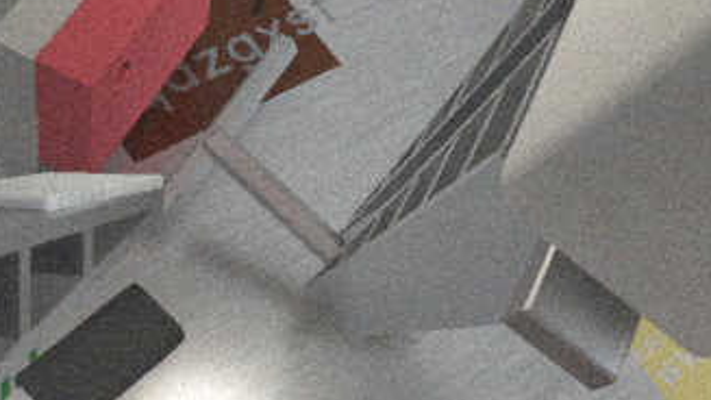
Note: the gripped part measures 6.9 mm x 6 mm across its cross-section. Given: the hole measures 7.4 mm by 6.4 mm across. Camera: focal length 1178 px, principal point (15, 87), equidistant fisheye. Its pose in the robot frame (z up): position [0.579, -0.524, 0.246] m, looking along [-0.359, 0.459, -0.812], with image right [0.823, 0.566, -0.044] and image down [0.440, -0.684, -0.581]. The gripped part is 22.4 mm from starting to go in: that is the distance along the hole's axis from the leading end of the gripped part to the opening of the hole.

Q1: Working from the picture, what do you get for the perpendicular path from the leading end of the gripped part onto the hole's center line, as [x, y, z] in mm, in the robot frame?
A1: [0.0, -1.0, 7.7]
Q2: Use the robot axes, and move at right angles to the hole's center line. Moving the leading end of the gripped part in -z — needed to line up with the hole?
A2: No
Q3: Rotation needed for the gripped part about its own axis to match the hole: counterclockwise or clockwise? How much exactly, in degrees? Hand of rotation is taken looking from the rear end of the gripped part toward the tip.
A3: Unclear from this view: somewhere between 8 degrees clockwise and 25 degrees counterclockwise. A closer look or another angle would help.
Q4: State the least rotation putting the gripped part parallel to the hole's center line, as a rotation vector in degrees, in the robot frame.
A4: [0, -17, 8]
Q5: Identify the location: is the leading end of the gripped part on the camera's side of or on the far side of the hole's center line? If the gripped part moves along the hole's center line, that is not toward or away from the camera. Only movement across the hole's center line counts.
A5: Far side
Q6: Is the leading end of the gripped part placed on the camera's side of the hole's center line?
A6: No
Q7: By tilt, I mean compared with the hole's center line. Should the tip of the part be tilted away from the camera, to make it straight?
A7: Yes
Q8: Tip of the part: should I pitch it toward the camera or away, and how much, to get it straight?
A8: Away, 10°
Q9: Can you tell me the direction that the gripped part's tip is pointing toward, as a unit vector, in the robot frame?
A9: [-0.95, 0.13, 0.29]
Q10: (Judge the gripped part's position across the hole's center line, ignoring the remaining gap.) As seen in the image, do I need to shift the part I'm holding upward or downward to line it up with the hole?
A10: upward
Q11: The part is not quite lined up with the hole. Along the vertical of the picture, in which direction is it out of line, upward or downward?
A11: Downward
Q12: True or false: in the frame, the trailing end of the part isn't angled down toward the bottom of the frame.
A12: False
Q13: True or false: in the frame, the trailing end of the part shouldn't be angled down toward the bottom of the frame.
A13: True
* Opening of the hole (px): (123, 74)
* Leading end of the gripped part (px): (209, 135)
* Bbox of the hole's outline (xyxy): [115, 60, 130, 88]
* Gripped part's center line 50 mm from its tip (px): (370, 286)
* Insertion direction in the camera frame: [-0.82, -0.44, 0.36]
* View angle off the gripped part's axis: 89 degrees
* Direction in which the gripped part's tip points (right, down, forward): [-0.72, -0.67, 0.17]
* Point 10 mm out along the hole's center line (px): (161, 94)
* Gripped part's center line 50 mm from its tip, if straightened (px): (407, 239)
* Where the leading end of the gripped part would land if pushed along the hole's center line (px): (124, 91)
